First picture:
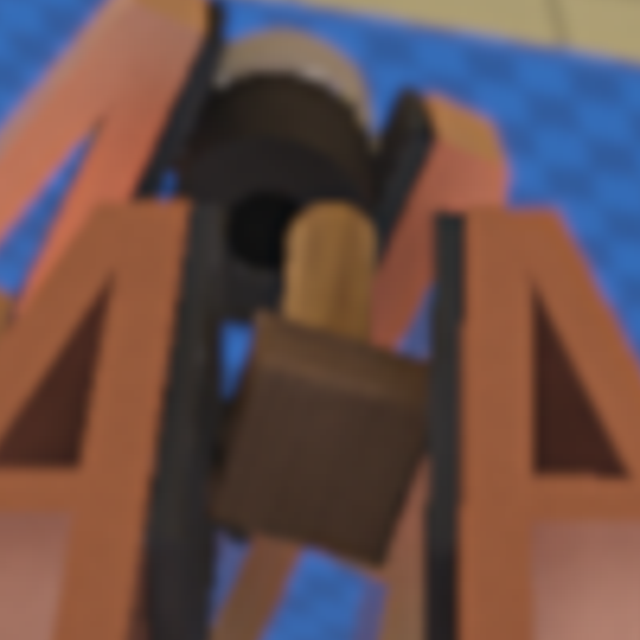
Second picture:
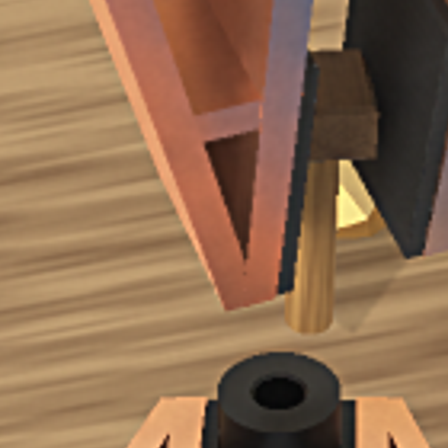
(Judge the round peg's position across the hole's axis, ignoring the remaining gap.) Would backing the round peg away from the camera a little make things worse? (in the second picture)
Yes

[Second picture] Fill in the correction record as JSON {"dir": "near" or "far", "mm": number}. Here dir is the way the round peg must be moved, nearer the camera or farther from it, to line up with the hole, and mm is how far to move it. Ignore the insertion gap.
{"dir": "near", "mm": 3.1}

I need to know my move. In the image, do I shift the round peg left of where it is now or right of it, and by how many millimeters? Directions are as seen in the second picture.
Left of it, 2.9 mm

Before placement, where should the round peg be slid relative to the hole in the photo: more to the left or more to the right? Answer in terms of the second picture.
It should be slid more to the left.

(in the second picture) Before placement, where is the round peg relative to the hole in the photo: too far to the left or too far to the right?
It's too far to the right.

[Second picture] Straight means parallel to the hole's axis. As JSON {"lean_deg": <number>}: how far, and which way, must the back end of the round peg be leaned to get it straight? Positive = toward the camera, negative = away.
{"lean_deg": -4}

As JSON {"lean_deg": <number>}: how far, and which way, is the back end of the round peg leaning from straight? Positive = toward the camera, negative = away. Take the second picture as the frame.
{"lean_deg": 4}
